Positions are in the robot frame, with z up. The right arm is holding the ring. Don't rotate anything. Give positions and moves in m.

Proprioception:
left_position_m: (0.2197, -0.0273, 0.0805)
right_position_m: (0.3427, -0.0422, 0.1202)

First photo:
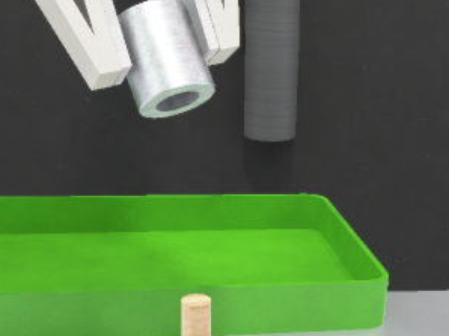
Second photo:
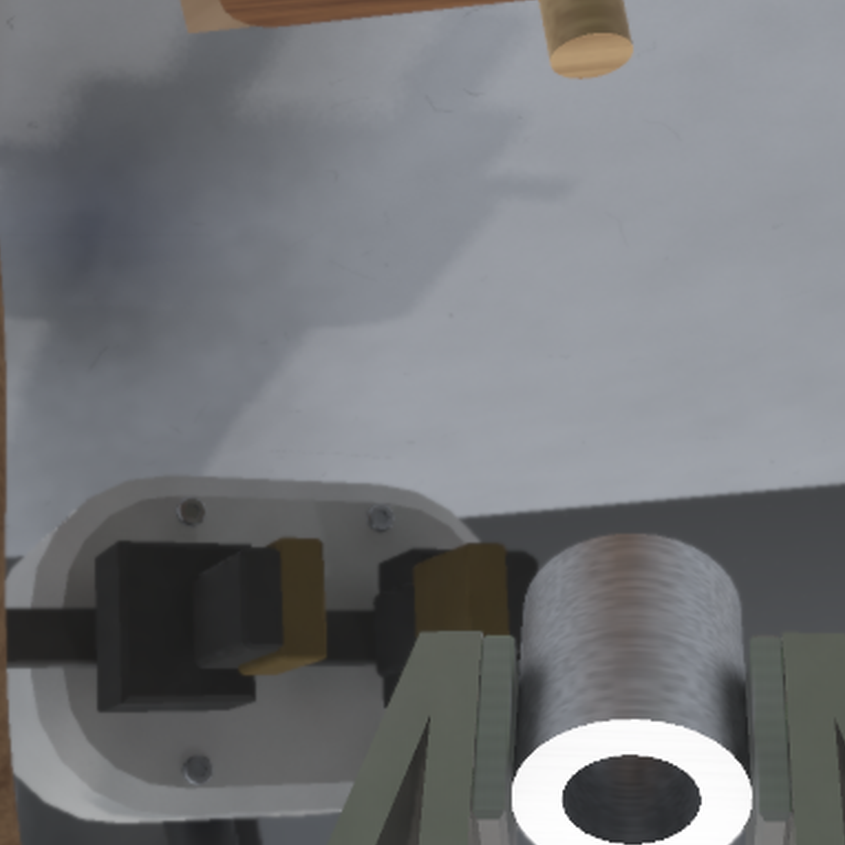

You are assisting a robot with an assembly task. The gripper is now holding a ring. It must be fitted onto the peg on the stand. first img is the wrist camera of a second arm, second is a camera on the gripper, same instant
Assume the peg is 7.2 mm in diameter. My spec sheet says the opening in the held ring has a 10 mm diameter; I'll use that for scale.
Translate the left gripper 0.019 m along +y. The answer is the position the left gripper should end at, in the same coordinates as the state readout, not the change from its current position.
(0.2197, -0.0083, 0.0805)

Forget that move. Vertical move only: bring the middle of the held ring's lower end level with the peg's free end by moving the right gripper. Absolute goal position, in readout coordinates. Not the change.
(0.3427, -0.0422, 0.0720)
